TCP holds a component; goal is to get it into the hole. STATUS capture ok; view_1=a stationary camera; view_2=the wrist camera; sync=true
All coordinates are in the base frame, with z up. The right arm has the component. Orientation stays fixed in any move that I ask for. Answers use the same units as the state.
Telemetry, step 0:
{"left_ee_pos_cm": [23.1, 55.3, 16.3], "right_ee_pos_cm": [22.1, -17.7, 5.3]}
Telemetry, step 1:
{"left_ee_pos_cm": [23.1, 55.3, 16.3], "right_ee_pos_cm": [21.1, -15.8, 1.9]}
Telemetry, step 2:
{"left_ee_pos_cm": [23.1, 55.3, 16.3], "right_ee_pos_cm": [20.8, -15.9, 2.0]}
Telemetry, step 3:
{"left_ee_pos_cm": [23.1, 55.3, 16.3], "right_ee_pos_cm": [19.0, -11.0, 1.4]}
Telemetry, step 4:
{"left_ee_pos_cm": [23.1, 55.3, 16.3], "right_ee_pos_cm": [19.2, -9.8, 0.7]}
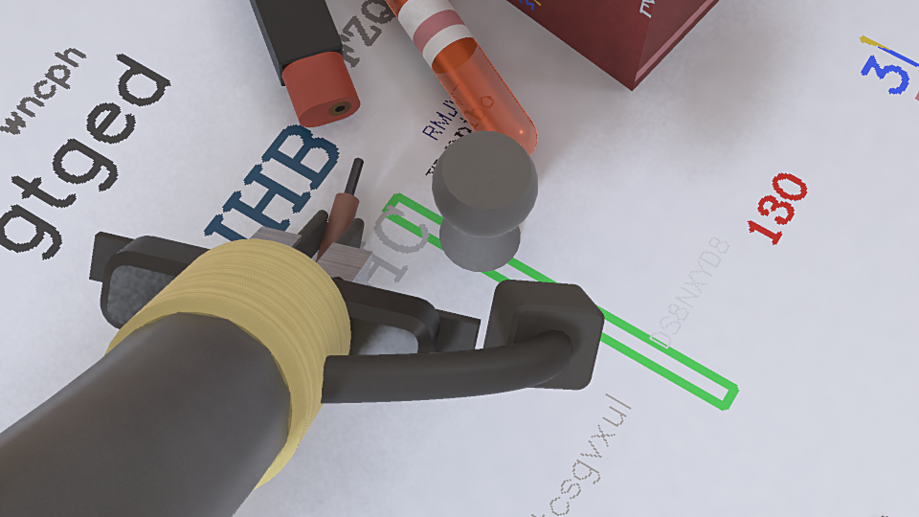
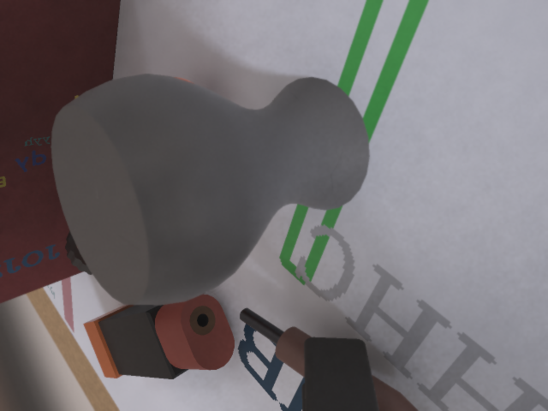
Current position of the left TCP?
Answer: [23.1, 55.3, 16.3]
